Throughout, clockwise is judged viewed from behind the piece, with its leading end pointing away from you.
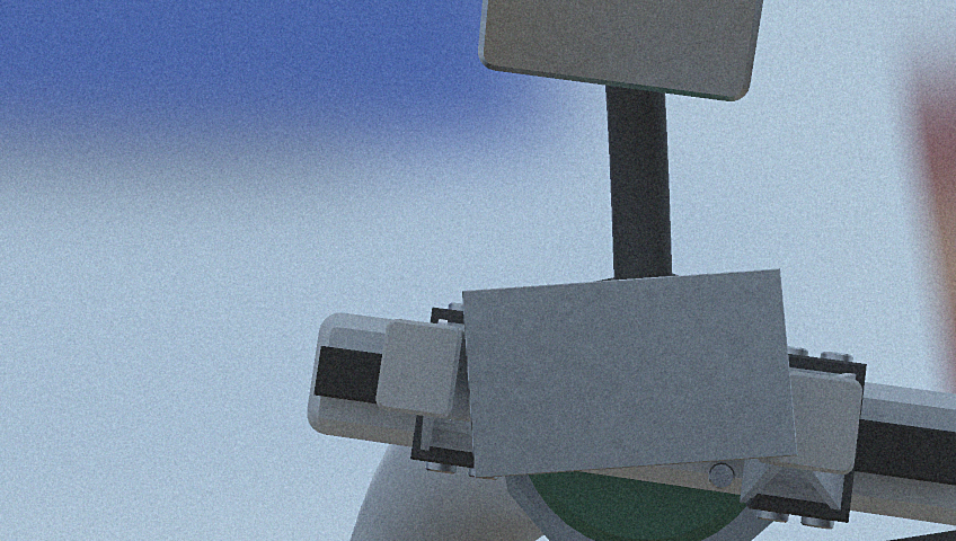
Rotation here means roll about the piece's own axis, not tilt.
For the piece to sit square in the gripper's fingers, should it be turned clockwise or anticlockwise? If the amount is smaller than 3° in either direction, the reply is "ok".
Anticlockwise
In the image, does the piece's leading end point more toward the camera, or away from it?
Toward
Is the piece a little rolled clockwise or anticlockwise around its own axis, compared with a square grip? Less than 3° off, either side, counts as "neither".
Clockwise
